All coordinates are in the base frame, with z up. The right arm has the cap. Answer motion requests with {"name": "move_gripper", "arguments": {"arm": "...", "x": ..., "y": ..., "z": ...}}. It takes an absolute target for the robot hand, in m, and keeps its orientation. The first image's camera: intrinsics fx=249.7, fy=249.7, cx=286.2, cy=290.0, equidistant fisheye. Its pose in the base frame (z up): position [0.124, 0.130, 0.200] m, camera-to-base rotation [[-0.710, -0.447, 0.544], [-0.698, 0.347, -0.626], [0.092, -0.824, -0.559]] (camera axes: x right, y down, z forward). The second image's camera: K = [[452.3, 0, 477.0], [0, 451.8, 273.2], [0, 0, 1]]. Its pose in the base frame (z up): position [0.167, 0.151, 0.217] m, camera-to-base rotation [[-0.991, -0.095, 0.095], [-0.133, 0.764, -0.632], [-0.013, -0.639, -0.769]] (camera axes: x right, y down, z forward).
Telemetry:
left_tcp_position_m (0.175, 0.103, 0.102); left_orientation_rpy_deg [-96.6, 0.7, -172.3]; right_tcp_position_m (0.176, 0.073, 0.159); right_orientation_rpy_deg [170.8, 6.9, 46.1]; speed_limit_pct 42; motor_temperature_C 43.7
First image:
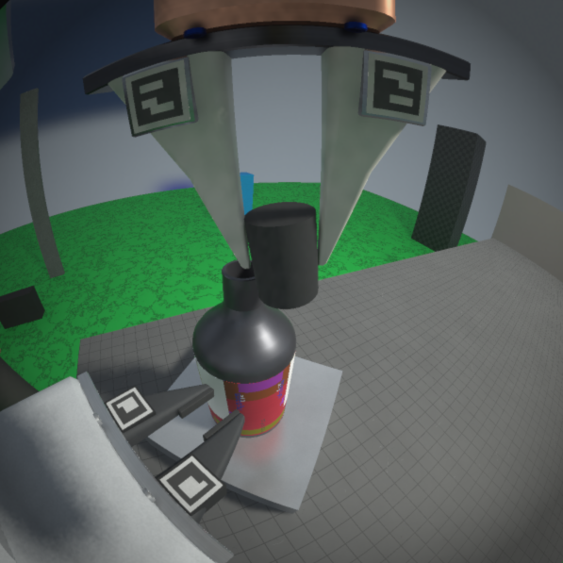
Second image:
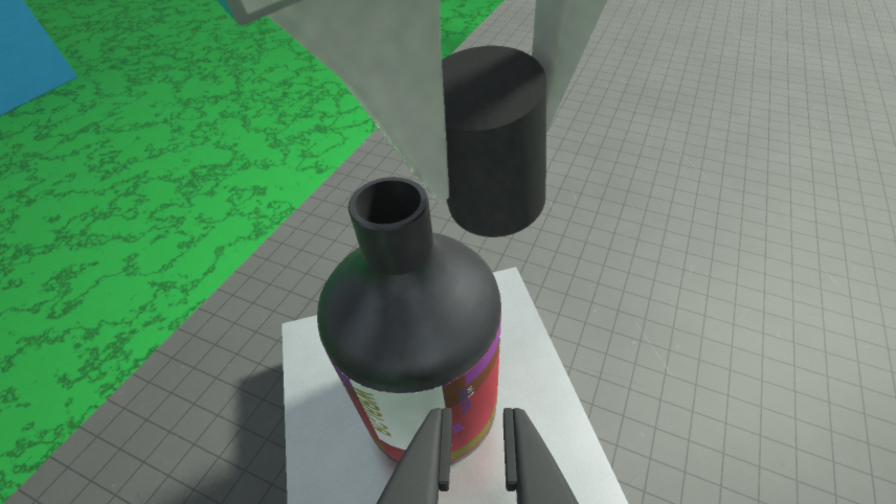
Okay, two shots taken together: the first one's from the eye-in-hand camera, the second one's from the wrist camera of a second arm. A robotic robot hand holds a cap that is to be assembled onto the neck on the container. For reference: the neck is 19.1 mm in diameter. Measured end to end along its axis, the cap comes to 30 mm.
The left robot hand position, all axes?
(0.175, 0.103, 0.102)
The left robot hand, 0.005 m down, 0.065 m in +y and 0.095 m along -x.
{"name": "move_gripper", "arguments": {"arm": "left", "x": 0.080, "y": 0.168, "z": 0.097}}
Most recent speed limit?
42%
